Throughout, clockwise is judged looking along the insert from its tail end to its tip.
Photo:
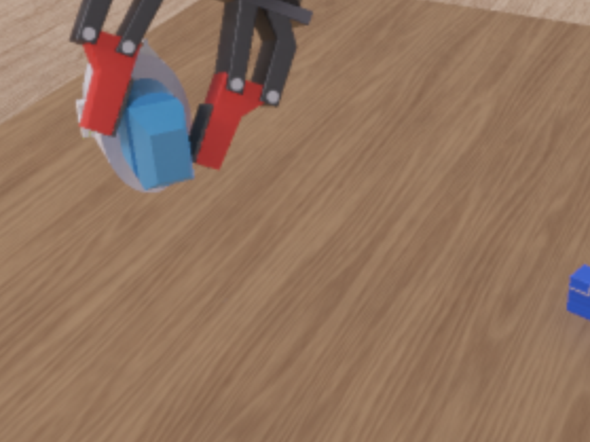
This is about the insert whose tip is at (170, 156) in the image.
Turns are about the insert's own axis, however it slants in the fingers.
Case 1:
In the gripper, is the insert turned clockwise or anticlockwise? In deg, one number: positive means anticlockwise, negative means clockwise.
-29

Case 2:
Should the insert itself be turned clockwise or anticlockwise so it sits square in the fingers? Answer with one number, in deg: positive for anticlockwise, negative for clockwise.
29
